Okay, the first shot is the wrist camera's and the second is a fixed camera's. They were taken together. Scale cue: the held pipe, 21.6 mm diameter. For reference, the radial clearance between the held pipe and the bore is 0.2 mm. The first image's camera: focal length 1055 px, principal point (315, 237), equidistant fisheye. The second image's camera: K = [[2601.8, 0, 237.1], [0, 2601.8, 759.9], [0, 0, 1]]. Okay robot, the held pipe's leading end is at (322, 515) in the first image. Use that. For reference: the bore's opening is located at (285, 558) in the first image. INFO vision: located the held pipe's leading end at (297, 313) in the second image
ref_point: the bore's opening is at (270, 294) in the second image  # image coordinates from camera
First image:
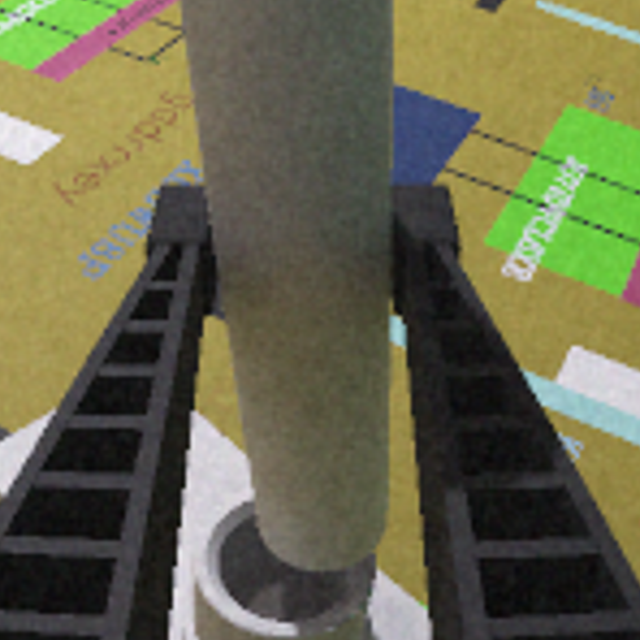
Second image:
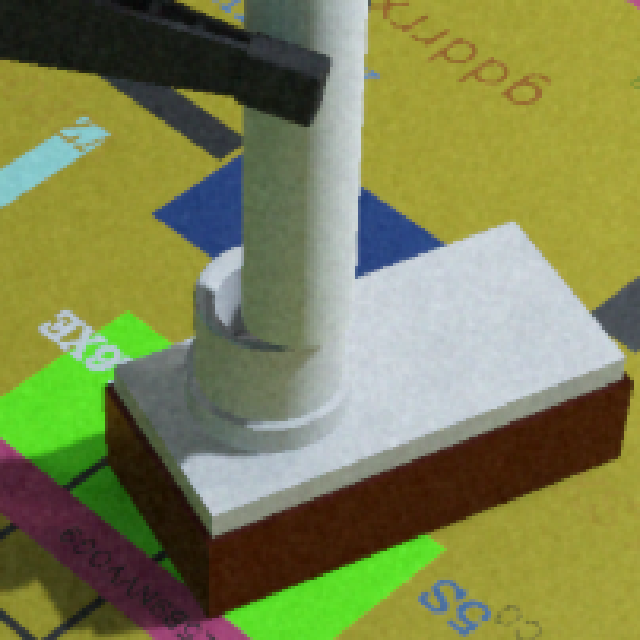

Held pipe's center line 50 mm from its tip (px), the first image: (307, 309)
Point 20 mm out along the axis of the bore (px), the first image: (295, 486)
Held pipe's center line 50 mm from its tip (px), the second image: (303, 84)
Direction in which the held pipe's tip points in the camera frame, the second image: [0.00, 0.69, 0.72]
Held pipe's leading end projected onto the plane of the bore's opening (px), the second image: (297, 323)
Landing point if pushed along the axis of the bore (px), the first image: (321, 524)
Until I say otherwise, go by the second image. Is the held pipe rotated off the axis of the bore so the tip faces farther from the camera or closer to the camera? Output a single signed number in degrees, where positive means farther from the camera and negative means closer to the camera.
-8
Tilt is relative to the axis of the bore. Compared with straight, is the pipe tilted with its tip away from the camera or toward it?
It's tilted with its tip toward the camera.
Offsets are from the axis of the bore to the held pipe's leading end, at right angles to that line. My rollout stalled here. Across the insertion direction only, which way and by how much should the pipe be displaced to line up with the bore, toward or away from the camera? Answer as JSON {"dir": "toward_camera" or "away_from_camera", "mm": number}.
{"dir": "away_from_camera", "mm": 8}
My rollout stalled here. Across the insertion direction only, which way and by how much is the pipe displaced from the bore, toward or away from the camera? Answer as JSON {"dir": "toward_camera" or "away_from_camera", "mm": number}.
{"dir": "toward_camera", "mm": 8}
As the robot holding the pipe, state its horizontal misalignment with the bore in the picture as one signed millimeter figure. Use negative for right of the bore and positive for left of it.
-5 mm
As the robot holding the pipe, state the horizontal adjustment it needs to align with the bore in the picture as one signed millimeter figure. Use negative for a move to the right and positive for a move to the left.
+5 mm
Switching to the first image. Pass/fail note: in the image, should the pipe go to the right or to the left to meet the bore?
To the left
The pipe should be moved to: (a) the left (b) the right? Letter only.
a
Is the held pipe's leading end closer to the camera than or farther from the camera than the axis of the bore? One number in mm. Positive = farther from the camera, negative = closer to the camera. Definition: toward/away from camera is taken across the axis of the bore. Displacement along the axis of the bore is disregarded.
8
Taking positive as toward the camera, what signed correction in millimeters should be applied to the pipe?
+8 mm
